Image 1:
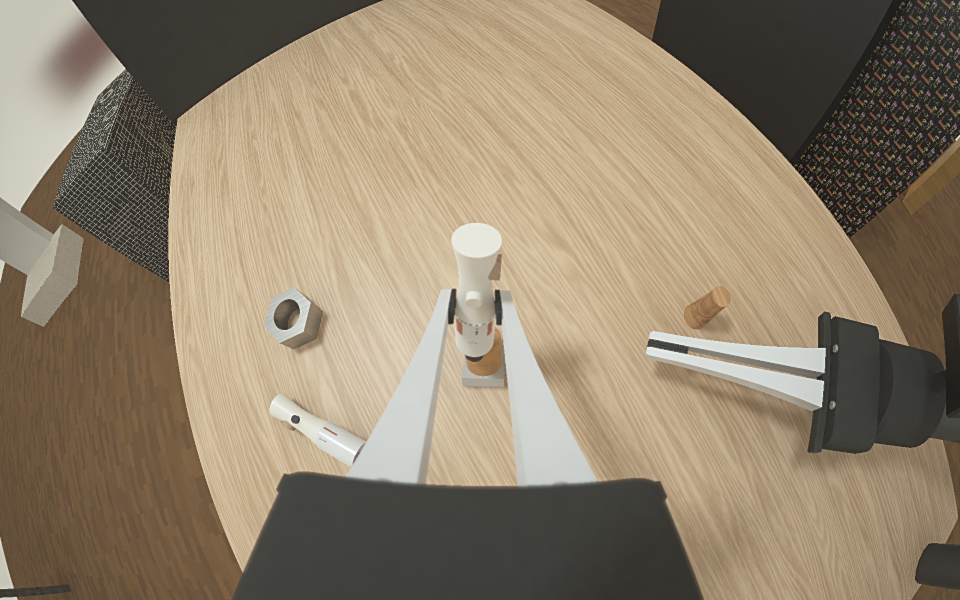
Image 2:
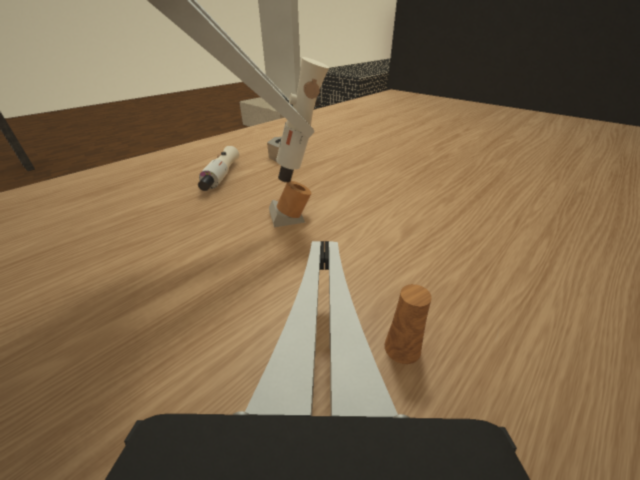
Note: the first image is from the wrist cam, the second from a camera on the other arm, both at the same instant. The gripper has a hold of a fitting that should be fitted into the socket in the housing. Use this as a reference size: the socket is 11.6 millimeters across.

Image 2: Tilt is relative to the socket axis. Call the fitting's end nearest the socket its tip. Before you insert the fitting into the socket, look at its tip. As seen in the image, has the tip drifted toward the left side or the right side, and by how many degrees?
The right side, 7.5 degrees
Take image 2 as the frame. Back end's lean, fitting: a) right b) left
b
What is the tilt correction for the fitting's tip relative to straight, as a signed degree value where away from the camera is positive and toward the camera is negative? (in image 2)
-9.2°
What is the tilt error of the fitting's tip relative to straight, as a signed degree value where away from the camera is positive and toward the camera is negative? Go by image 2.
+9.2°
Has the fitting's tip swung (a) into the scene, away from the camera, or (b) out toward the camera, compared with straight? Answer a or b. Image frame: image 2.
a
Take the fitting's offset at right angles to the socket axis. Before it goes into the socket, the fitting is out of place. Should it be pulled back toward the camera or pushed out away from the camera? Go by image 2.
Pushed out
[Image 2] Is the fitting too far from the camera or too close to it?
Too close to the camera, by 2.1 mm.
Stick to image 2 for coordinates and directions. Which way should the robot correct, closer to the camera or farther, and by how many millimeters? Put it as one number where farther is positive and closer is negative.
+2.1 mm
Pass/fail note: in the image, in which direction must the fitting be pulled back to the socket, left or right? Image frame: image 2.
Right
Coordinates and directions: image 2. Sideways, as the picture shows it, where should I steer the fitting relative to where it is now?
Further right
